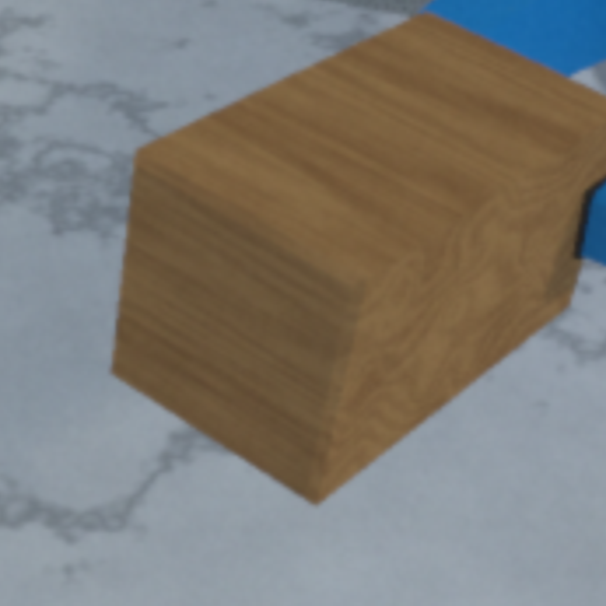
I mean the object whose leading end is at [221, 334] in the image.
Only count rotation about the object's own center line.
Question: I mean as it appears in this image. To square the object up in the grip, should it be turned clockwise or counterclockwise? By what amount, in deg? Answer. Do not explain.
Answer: 7 deg counterclockwise

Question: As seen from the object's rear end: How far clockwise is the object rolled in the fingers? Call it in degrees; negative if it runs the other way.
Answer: -7

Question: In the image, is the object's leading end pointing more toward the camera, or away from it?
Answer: toward
